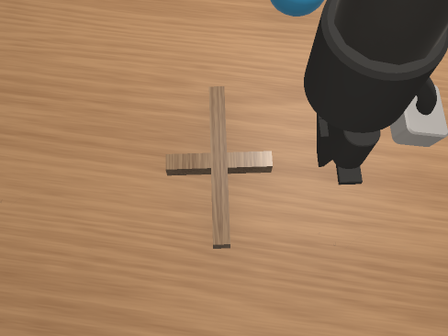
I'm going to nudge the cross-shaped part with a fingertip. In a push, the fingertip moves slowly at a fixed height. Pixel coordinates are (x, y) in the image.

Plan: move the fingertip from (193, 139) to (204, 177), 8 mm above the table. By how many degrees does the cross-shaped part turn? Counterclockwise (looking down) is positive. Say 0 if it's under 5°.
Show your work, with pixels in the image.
In the image, it goes mostly down.
The center of mass is at (219, 163).
The push's line passes left of the center of mass.
Pushing down, left of the center of mass, turns it counterclockwise.
Answer: 18
